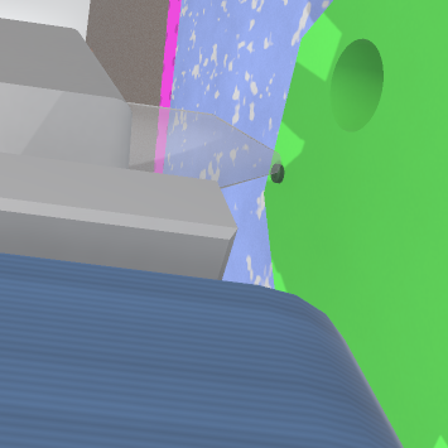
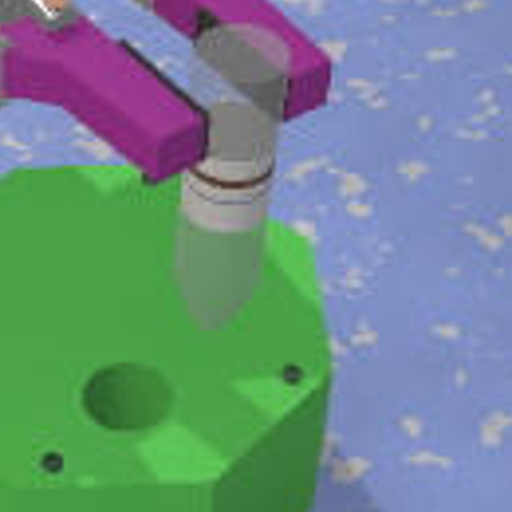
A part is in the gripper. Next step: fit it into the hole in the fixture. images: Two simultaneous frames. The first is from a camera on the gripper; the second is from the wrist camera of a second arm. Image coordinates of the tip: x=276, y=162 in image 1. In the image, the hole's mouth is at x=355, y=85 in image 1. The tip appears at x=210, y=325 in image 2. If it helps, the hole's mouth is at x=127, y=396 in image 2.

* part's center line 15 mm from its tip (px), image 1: x=206, y=153
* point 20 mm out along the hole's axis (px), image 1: x=258, y=69
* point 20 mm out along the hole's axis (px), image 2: x=127, y=330
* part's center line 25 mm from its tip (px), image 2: x=220, y=238
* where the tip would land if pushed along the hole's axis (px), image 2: x=208, y=356
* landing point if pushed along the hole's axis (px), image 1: x=319, y=169
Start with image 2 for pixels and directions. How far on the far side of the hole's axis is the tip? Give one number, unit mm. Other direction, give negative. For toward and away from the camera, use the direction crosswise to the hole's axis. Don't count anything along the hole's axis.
11.7
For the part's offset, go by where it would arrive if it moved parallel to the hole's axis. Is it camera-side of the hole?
No.
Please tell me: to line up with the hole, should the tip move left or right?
left
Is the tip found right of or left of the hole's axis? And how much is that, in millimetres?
16.5 mm right
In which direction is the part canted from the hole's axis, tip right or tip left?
left
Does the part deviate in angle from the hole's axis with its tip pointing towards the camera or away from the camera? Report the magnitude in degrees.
0°
